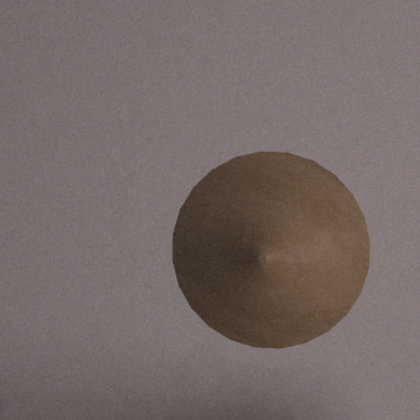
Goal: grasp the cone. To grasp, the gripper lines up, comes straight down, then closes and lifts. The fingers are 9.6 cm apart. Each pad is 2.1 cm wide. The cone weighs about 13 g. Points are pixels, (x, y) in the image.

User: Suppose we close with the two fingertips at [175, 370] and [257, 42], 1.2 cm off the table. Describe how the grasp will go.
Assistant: It slips out of the fingers as they lift.
